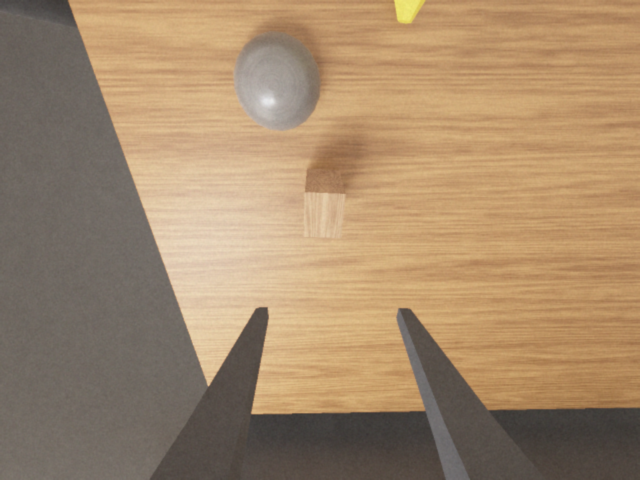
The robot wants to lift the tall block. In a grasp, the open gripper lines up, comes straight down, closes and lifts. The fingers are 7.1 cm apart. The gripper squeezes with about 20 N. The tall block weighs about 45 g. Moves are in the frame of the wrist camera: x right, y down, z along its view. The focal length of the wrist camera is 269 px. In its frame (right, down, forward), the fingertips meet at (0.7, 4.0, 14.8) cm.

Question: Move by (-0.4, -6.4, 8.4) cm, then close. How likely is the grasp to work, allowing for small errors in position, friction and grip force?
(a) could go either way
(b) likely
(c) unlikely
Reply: b

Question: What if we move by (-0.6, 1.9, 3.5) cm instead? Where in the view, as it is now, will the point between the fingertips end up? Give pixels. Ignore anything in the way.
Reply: (322, 326)

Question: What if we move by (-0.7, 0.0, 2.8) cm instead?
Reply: (319, 301)

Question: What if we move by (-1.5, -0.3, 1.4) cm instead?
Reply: (306, 301)

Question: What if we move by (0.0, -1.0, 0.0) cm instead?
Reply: (333, 294)

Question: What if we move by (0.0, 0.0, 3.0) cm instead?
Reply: (331, 300)

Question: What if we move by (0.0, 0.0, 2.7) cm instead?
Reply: (331, 301)

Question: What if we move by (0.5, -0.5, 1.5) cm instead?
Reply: (340, 297)

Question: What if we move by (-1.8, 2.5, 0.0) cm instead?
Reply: (299, 357)
